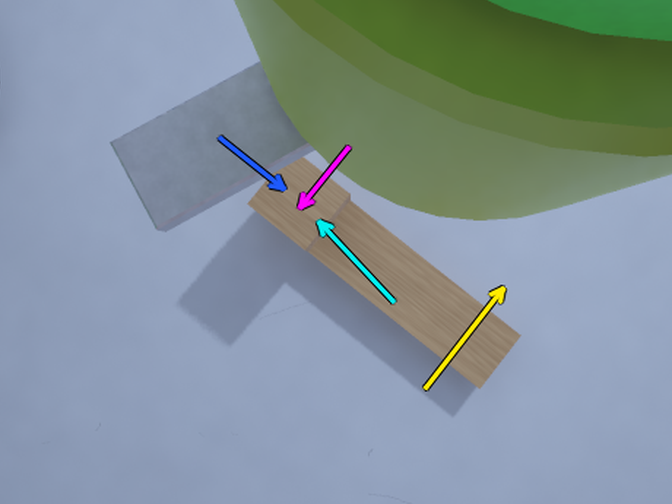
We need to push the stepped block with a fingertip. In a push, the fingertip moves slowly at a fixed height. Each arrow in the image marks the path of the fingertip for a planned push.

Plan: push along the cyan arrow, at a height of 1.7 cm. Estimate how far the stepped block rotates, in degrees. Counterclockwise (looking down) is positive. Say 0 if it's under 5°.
0
